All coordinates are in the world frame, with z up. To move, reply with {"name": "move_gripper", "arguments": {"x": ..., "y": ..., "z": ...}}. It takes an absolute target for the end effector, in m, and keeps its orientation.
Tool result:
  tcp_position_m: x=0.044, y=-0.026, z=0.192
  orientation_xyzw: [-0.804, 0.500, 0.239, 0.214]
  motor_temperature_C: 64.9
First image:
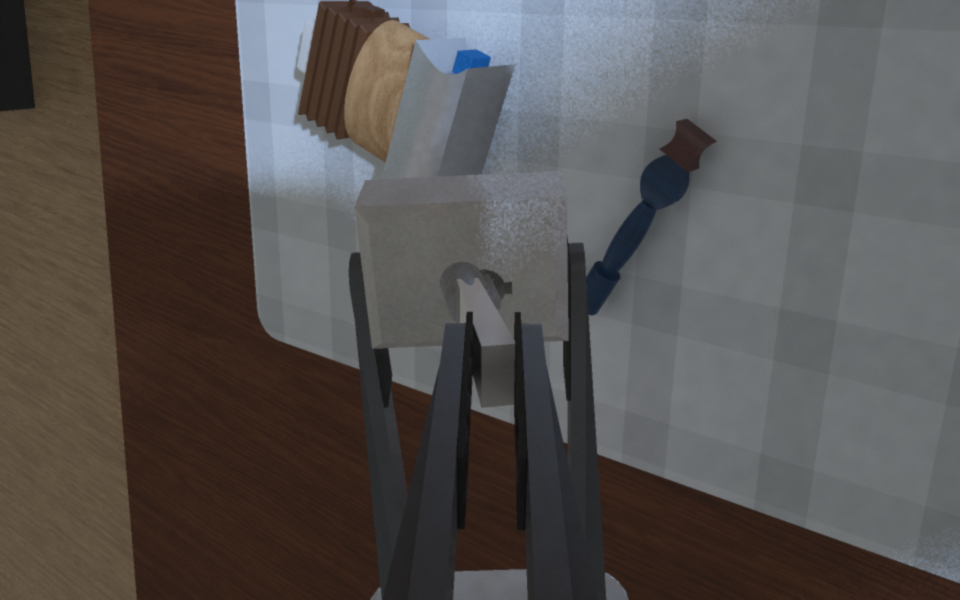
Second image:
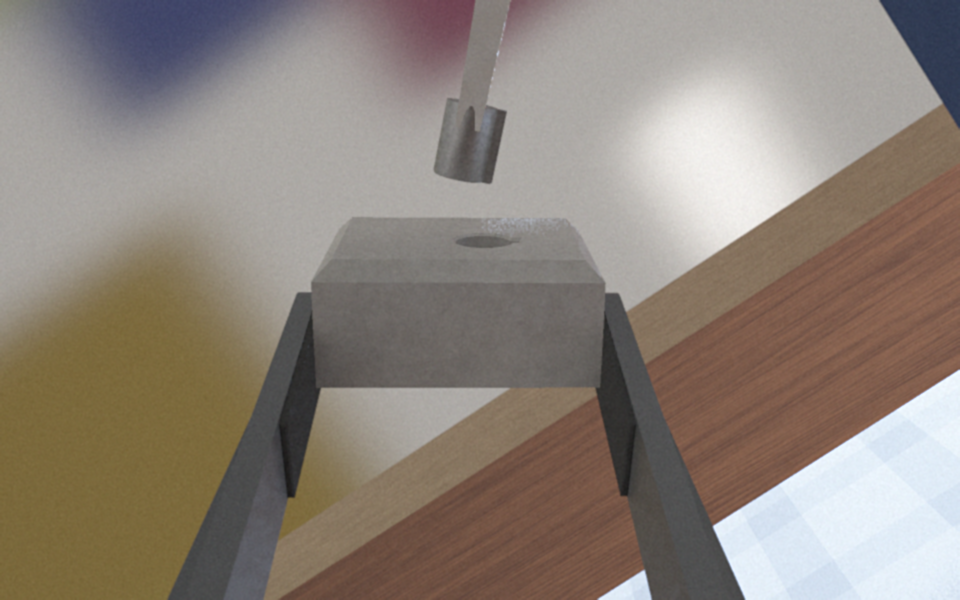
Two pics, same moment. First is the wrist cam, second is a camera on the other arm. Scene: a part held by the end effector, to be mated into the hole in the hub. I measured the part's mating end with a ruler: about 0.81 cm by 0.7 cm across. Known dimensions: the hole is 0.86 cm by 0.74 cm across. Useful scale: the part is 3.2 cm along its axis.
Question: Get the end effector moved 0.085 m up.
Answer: {"name": "move_gripper", "arguments": {"x": 0.044, "y": -0.026, "z": 0.277}}
